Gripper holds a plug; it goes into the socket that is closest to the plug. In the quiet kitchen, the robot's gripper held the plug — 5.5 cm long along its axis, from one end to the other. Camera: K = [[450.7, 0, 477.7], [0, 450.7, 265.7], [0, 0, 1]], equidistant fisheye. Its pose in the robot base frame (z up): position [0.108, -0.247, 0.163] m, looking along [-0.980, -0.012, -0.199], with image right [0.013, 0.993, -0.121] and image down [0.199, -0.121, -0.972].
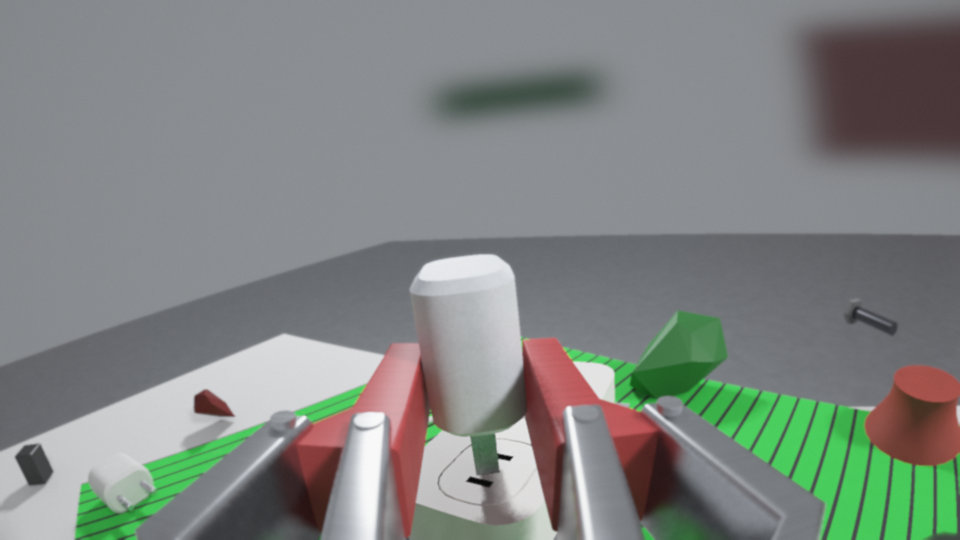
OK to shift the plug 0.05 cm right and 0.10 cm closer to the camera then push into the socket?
Not yet. That move goes the wrong way. Turn the plug 31 deg clockwise, as seen from its top. Shift the plug 0.05 cm right and 0.10 cm farther from the camera. Then guide it straight in.
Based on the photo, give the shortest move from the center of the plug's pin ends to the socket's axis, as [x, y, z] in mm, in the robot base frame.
[-1.0, 0.5, 0.0]
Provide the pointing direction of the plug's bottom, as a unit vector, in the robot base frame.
[0.00, 0.00, -1.00]
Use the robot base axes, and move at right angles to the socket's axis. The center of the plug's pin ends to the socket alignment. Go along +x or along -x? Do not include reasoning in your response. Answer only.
-x
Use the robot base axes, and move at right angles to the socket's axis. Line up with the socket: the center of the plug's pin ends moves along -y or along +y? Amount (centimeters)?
+y, 0.05 cm
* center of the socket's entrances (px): [490, 468]
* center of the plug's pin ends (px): [487, 459]
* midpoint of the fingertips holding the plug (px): [475, 377]
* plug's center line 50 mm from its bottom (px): [463, 286]
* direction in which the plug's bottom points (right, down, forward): [0.12, 0.97, 0.20]
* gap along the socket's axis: 0.41 cm
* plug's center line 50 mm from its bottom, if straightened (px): [463, 286]
